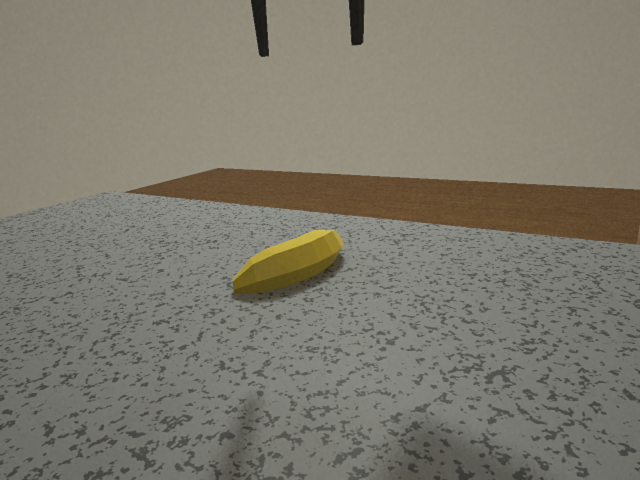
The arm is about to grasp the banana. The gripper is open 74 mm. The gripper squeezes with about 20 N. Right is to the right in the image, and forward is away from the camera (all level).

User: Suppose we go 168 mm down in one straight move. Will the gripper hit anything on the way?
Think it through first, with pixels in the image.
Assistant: Path of the gripper's tip: [306, 51] to [322, 295]
Height above the table: 168 mm to 0 mm
After 140 mm, a finger hits the banana at [285, 249].
Answer: Yes
